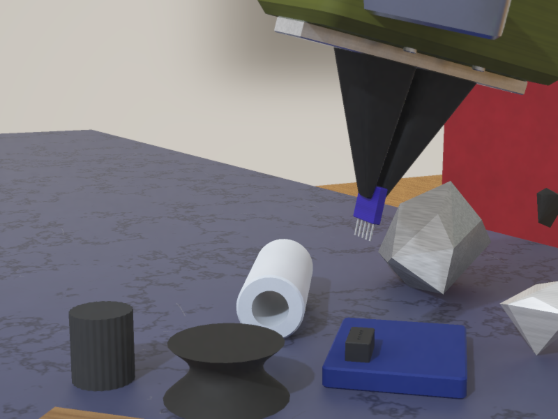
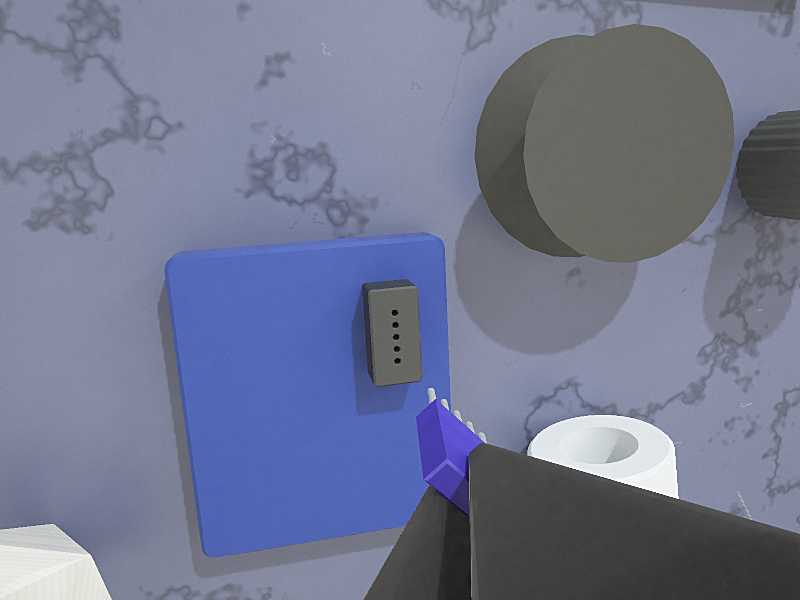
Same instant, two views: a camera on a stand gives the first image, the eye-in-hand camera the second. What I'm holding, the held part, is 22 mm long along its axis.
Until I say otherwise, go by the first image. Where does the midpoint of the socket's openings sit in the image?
(360, 334)
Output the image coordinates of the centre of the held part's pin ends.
(362, 237)
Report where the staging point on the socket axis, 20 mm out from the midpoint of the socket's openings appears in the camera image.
(361, 288)
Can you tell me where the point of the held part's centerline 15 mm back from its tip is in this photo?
(370, 202)
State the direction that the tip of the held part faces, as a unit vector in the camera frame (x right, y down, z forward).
[-0.20, 0.97, 0.14]
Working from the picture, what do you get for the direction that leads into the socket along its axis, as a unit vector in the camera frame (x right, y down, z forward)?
[0.00, 0.98, 0.18]
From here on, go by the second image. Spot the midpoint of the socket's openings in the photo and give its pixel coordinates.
(396, 337)
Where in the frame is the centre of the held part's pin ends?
(456, 413)
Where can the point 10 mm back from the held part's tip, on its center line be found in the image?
(465, 450)
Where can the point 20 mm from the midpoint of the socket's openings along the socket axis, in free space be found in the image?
(420, 367)
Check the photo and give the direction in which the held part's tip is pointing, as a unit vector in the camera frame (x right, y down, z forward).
[-0.03, -0.30, 0.95]
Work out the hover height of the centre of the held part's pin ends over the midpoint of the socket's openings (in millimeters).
41.5 mm
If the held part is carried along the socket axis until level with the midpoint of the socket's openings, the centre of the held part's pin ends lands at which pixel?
(396, 337)
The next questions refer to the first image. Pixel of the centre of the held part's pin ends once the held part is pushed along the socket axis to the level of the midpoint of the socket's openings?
(360, 334)
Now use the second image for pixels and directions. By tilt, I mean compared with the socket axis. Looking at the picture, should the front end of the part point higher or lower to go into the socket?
lower
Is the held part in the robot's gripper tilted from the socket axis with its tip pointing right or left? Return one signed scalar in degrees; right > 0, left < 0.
+10.2
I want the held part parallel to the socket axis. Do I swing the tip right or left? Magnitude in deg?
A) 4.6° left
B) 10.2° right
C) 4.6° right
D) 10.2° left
D
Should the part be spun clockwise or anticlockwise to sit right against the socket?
clockwise
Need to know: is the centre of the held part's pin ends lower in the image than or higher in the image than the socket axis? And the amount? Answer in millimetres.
0.0 mm
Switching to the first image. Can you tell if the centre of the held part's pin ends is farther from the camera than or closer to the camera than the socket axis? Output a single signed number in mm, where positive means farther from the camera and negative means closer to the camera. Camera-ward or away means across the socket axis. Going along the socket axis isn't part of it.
0.0
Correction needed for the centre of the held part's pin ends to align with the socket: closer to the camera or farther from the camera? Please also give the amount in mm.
0.0 mm
